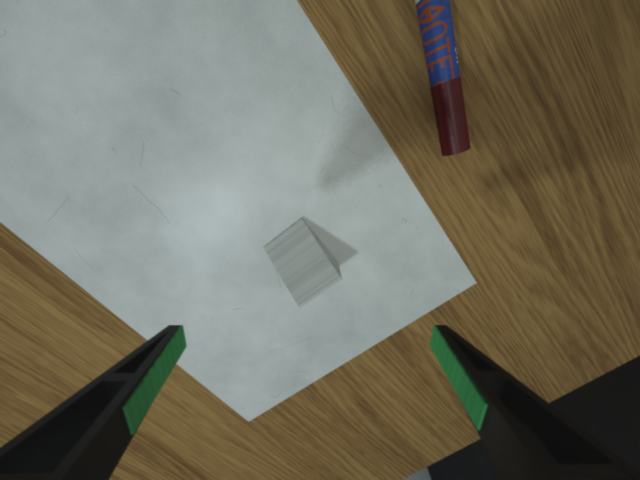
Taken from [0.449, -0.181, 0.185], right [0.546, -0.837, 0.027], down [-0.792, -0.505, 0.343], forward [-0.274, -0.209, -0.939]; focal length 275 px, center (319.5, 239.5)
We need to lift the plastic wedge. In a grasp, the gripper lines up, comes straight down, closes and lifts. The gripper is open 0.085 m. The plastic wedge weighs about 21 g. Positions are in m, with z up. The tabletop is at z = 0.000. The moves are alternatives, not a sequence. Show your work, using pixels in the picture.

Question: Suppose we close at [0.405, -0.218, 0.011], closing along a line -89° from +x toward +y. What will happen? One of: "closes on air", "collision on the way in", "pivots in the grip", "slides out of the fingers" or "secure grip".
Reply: Open fingertips: [266, 197] and [374, 260]
Their height above the table: 0.011 m
Way in: clear.
Between the pads: nothing. They close 0.003 m to the side of it.
Answer: closes on air

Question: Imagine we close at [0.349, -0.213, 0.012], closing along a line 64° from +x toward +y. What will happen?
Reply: Open fingertips: [238, 243] and [306, 332]
Their height above the table: 0.012 m
Way in: clear.
Between the pads: nothing. They close 0.006 m to the side of it.
Answer: The fingers miss it, and close on air.
